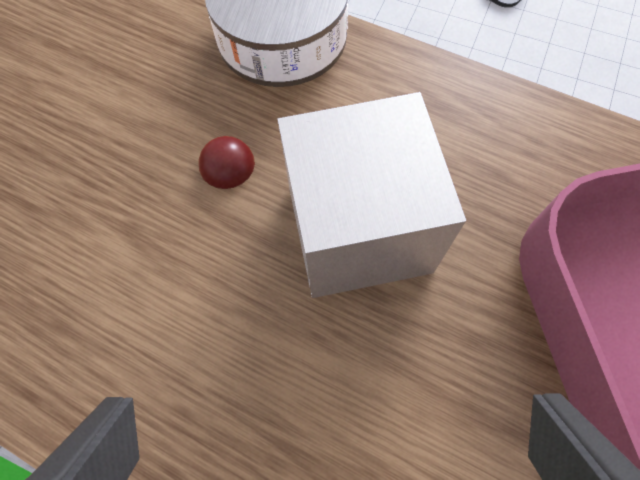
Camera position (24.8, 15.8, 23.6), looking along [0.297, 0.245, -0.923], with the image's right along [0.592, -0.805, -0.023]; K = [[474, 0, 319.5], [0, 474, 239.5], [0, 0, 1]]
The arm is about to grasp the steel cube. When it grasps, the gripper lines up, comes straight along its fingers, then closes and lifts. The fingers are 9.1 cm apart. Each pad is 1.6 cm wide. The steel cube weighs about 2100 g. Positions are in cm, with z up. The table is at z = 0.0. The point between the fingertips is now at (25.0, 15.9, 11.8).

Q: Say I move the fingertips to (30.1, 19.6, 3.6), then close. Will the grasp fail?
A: Yes

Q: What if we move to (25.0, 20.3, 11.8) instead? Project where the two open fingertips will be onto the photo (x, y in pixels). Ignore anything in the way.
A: (15, 319) and (371, 315)

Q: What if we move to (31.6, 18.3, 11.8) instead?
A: (239, 177) and (559, 171)
